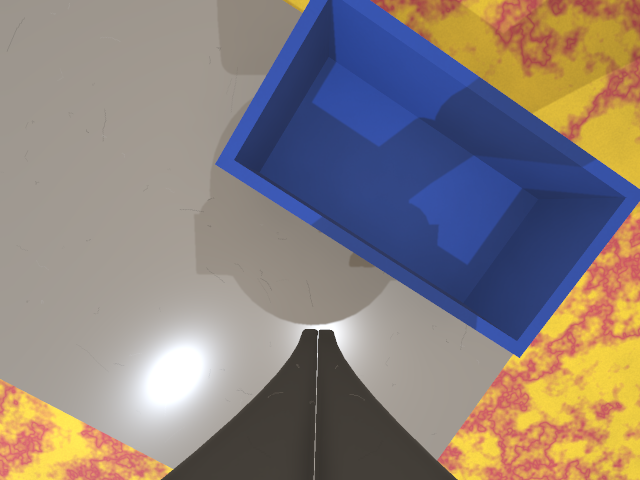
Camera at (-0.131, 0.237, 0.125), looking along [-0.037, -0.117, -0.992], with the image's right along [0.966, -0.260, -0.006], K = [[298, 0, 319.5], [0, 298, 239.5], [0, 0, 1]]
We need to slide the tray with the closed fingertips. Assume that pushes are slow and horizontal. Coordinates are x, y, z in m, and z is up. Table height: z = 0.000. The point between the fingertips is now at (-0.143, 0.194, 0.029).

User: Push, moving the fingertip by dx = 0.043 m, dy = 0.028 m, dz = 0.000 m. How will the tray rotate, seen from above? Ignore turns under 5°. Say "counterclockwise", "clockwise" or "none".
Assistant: counterclockwise
